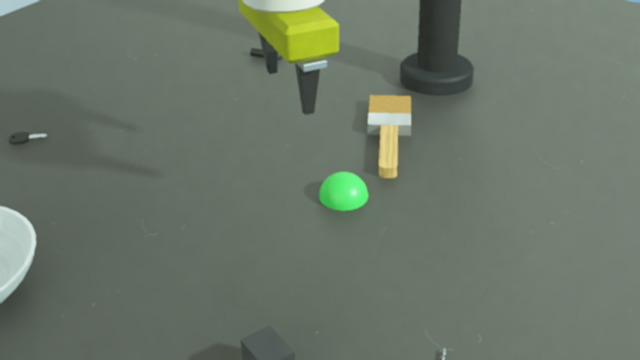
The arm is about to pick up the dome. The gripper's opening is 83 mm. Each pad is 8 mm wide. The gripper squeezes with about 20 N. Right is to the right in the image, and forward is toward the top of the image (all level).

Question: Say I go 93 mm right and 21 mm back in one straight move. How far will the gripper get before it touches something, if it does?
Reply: All the way
